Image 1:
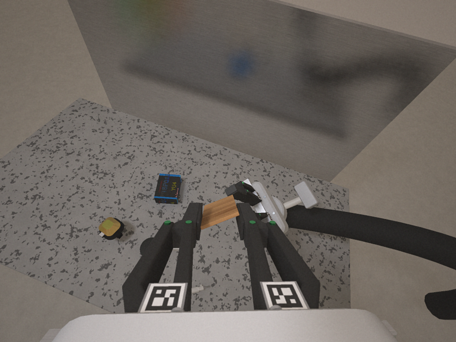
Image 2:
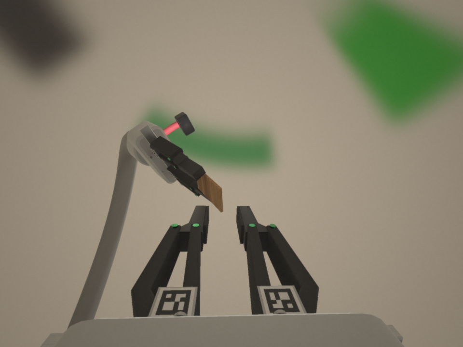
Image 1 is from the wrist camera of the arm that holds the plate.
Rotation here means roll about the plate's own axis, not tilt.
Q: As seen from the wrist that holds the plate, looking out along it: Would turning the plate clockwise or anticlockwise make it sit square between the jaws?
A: clockwise
